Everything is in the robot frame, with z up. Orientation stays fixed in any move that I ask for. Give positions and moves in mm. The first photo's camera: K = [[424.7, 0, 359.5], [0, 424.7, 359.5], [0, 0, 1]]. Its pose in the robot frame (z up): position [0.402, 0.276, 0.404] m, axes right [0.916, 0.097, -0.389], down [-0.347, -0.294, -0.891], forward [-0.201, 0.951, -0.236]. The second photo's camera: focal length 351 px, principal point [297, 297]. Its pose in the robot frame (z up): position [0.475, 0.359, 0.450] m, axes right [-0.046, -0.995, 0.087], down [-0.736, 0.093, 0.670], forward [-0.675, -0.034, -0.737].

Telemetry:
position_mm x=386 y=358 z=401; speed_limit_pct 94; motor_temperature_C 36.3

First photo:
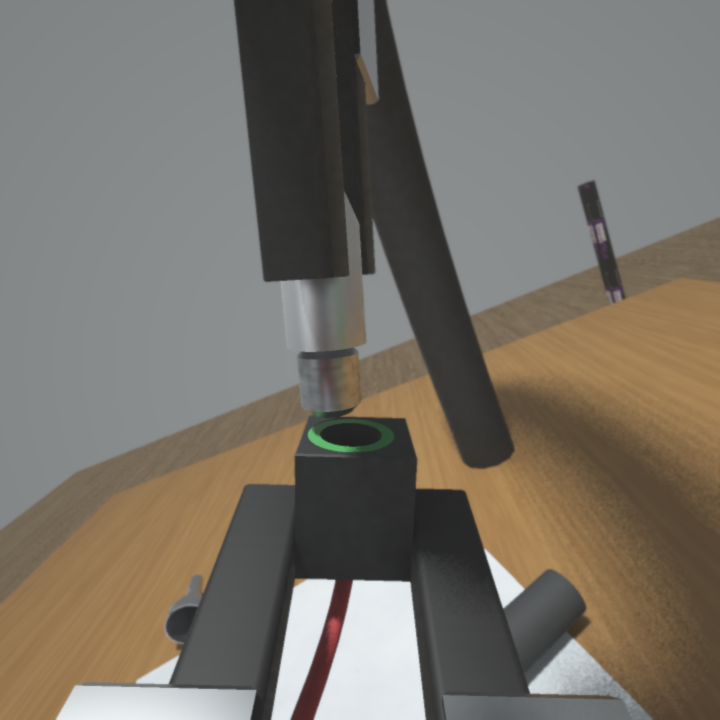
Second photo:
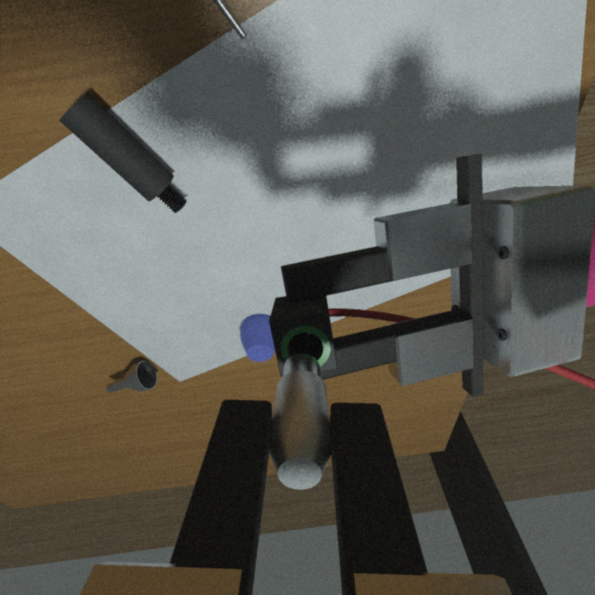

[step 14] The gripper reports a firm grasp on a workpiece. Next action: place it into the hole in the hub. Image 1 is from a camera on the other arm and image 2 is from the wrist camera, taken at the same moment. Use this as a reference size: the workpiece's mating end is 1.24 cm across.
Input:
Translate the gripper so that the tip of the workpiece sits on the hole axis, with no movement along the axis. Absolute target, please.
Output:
x=390 y=357 z=399
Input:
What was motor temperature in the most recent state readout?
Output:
36.3 C
